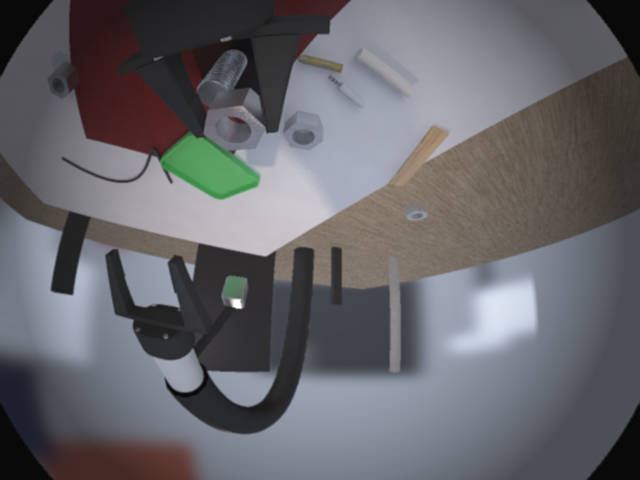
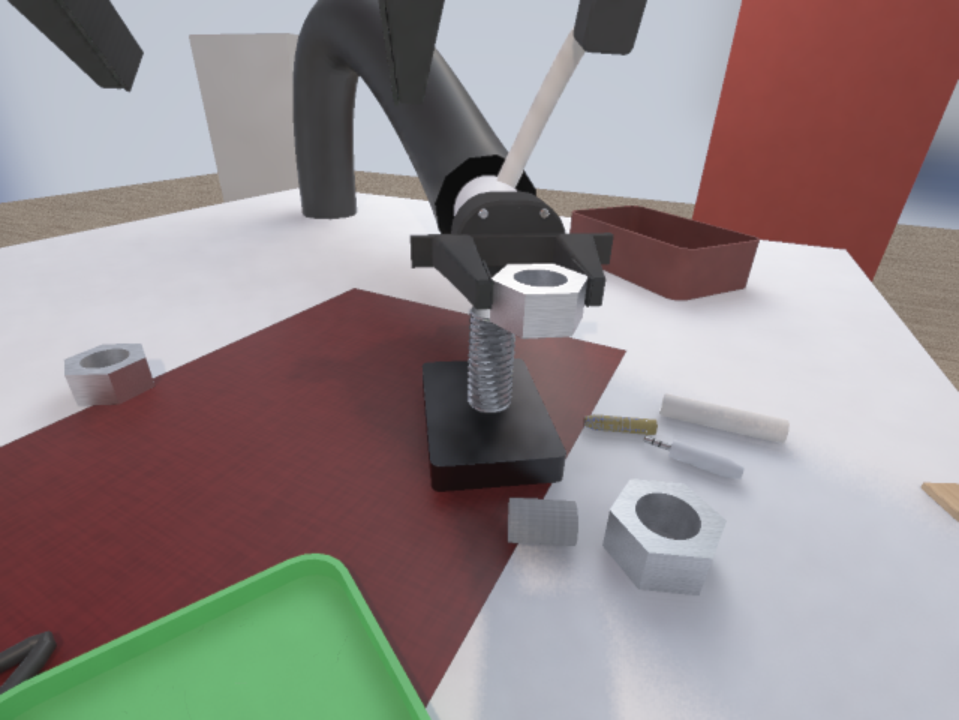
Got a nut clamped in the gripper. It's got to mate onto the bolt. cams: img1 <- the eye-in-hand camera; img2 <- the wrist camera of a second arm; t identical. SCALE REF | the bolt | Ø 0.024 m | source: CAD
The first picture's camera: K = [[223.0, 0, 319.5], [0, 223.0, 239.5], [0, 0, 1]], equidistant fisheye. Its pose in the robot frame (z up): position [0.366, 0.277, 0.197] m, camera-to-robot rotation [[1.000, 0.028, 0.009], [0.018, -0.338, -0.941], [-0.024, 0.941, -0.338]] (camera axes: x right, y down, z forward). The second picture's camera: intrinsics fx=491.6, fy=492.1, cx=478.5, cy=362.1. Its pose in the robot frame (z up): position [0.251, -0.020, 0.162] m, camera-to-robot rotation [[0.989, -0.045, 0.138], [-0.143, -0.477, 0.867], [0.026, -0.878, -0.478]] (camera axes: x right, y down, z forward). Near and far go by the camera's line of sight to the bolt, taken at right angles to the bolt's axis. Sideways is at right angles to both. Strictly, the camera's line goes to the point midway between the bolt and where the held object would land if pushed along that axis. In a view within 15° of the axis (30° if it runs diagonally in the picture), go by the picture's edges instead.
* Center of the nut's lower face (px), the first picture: [240, 111]
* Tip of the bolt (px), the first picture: [211, 94]
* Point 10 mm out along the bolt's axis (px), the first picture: [206, 103]
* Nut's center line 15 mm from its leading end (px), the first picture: [235, 125]
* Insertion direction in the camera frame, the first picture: [0.02, -0.94, 0.34]
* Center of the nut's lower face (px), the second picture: [536, 319]
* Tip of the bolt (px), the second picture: [493, 309]
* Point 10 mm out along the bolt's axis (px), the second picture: [494, 290]
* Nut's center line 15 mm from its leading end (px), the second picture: [539, 289]
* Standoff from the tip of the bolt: 1.4 mm
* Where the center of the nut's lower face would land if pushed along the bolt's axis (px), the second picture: [536, 322]
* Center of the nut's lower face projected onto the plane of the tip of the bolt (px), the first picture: [241, 110]

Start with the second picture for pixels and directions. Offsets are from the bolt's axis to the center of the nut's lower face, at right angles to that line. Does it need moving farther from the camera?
Yes.

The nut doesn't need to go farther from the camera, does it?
Yes, it does.

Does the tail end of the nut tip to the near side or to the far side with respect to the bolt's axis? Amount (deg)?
0°

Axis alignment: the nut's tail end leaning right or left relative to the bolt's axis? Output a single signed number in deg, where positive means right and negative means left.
0
